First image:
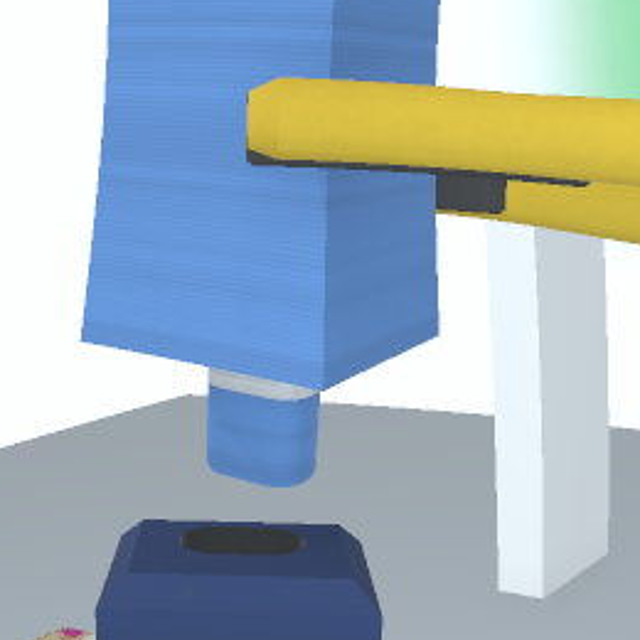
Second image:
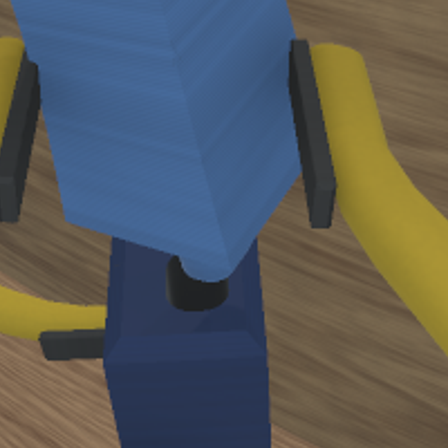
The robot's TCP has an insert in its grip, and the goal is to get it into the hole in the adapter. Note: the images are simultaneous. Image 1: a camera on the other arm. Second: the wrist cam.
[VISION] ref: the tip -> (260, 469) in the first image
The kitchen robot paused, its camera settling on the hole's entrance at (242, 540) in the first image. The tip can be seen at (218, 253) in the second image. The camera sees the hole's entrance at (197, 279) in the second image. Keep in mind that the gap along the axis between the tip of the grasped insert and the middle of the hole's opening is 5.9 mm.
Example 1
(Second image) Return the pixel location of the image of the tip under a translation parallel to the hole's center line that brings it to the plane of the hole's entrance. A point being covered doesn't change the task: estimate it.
(221, 286)
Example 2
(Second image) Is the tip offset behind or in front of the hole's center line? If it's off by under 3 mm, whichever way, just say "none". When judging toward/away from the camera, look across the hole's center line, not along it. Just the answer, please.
none
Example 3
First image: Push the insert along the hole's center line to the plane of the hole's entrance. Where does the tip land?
(258, 530)
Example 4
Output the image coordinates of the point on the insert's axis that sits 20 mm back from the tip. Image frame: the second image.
(185, 128)
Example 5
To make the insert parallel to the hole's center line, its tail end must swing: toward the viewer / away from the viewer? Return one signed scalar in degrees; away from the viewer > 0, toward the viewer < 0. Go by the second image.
0
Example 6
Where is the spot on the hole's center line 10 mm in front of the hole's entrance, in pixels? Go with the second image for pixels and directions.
(191, 222)
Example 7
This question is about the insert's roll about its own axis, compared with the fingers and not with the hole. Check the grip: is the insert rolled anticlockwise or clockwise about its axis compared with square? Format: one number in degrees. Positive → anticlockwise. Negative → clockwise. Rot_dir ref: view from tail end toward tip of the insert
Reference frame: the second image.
-32
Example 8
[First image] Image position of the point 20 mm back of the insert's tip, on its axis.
(269, 251)
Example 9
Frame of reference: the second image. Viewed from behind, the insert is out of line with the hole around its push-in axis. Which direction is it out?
Clockwise
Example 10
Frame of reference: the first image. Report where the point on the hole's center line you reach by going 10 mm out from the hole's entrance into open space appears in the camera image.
(245, 431)
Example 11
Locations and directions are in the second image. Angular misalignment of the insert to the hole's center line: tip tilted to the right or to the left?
Right
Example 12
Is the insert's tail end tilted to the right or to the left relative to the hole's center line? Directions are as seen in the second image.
Left
